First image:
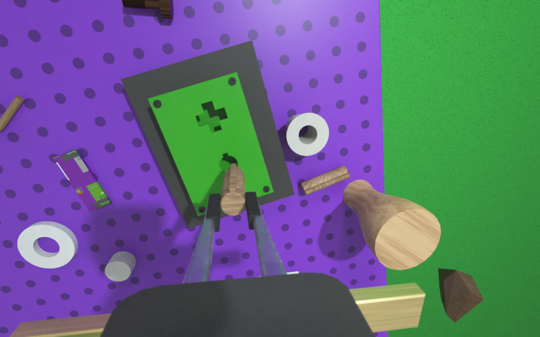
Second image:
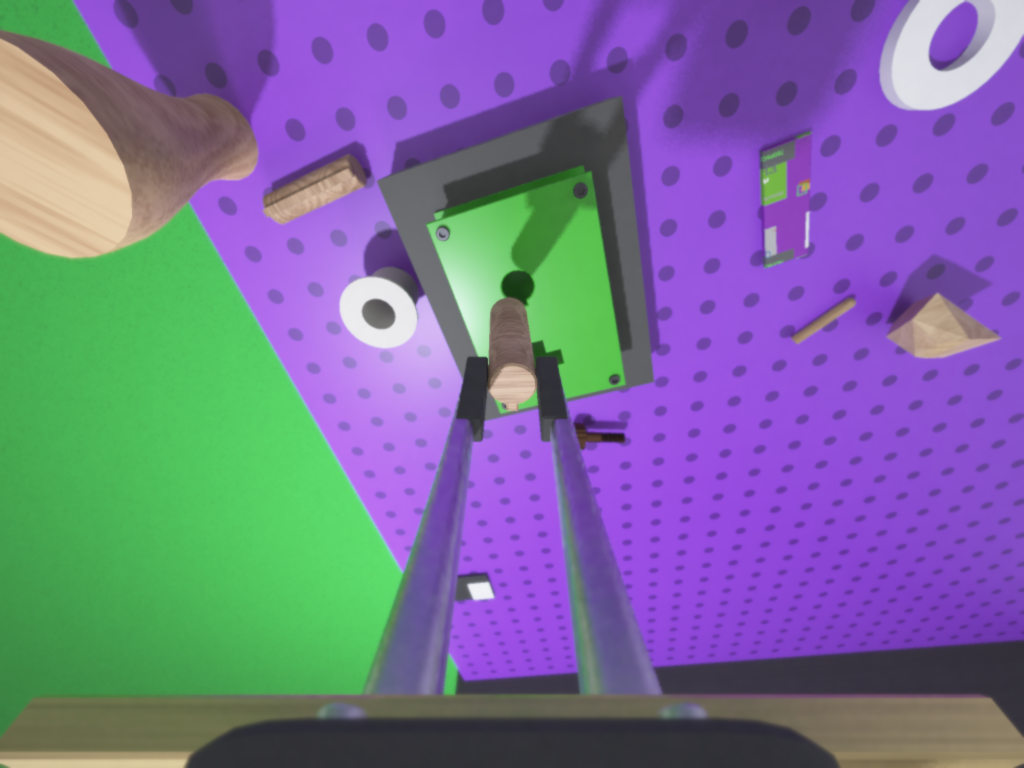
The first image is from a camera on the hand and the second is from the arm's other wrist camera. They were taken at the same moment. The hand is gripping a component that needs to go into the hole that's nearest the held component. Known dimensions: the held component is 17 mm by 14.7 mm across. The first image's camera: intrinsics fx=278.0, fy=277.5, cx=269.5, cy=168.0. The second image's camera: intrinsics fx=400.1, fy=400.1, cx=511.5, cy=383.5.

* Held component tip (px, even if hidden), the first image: (234,175)
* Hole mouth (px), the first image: (228,164)
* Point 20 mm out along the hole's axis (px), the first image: (228,172)
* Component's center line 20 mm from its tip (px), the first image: (233,185)
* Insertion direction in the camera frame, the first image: [-0.14, -0.32, 0.94]
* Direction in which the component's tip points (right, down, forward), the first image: [-0.11, -0.31, 0.94]
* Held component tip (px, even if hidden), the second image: (508,314)
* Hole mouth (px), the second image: (517,286)
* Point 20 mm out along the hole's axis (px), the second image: (518,304)
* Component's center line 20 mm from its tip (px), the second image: (509,338)
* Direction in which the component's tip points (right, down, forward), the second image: [-0.03, -0.56, 0.83]
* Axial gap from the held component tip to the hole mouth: 29 mm
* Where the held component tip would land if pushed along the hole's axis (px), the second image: (508,288)
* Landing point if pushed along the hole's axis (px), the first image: (233,163)

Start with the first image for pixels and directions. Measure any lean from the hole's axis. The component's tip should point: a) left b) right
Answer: a

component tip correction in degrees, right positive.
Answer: -2

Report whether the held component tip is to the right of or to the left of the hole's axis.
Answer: Right

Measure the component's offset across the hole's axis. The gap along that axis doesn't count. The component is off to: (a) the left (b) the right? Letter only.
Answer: b

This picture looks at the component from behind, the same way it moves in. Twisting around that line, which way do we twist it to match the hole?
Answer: Counterclockwise.
